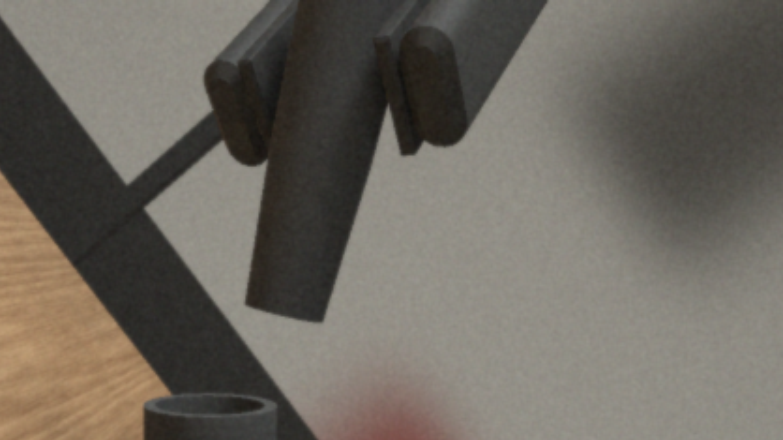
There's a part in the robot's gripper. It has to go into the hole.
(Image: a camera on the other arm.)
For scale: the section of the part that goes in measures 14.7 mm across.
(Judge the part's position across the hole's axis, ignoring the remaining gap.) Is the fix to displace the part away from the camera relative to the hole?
No
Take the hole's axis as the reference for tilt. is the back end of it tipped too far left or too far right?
right
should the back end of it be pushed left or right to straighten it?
left
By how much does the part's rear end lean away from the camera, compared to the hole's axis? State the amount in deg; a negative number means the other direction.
0
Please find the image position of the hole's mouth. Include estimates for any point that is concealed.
[210, 404]
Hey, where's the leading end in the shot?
[283, 313]
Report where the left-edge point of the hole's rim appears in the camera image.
[155, 403]
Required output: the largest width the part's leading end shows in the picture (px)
80 px
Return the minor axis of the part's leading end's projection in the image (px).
6 px
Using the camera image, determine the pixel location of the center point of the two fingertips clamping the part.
[324, 109]
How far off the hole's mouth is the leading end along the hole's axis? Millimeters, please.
11.2 mm
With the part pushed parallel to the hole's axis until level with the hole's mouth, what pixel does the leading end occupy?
[281, 389]
